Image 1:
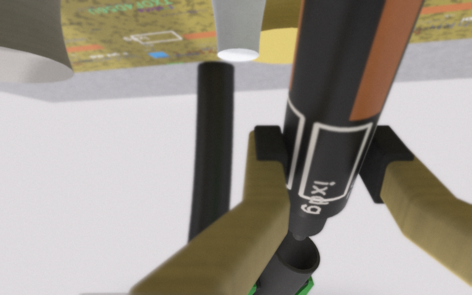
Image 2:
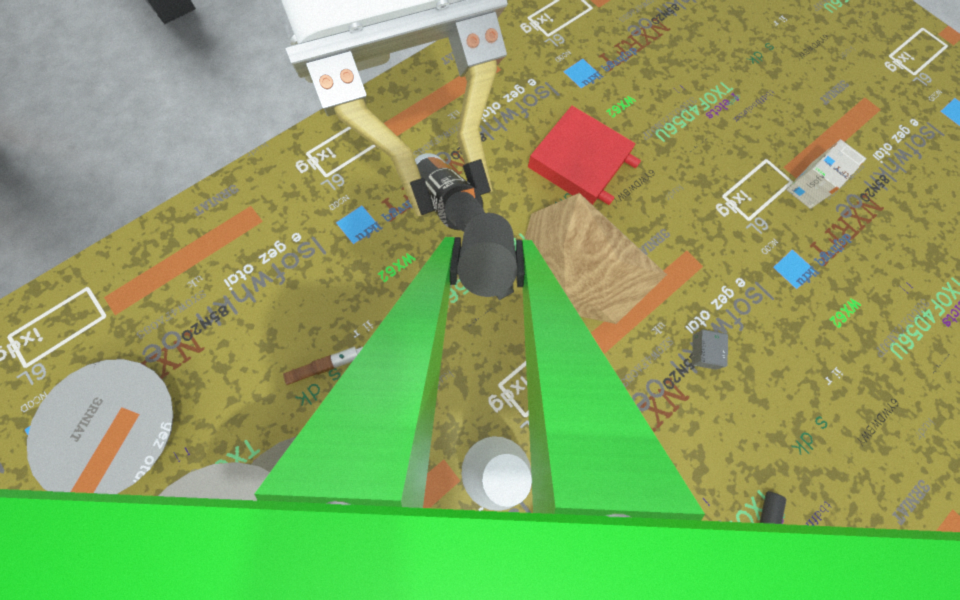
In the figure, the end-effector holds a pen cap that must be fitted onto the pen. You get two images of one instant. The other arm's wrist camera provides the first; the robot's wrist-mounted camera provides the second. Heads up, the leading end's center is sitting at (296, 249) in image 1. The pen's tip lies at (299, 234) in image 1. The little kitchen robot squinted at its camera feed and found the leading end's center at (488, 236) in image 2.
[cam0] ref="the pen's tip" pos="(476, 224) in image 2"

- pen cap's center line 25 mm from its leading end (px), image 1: (268, 286)
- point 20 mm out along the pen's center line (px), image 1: (291, 265)
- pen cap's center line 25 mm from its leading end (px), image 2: (487, 264)
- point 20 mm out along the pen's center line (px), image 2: (493, 242)
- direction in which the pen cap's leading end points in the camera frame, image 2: [0.03, -0.46, 0.89]
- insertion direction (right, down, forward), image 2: [-0.29, -0.45, 0.85]
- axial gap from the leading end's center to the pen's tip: 11.1 mm
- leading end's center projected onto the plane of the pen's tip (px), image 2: (479, 227)
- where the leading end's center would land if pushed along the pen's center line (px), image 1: (301, 231)
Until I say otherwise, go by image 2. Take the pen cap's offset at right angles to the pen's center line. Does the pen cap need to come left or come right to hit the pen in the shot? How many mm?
Left, 1.1 mm
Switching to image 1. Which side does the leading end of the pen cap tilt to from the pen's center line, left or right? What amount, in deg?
right, 15°
